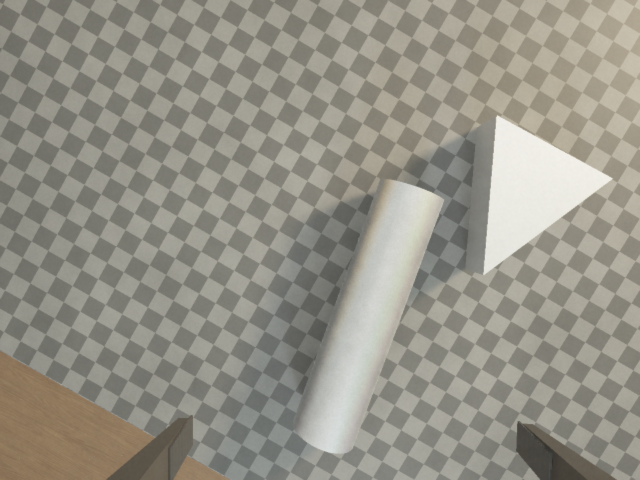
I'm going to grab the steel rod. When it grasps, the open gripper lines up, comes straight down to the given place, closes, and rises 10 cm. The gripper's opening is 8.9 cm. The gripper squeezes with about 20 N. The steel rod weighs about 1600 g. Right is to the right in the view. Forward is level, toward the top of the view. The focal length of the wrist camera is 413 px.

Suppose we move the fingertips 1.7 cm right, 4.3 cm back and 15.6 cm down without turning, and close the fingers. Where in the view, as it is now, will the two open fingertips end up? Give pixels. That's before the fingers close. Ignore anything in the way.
(293, 374) and (428, 376)

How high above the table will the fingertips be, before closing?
0.8 cm

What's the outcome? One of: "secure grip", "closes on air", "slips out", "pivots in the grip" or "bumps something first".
pivots in the grip

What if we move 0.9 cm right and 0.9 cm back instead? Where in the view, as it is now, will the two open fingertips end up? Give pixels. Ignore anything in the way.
(226, 461) and (549, 467)

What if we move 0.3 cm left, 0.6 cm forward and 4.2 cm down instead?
(218, 358) and (454, 362)
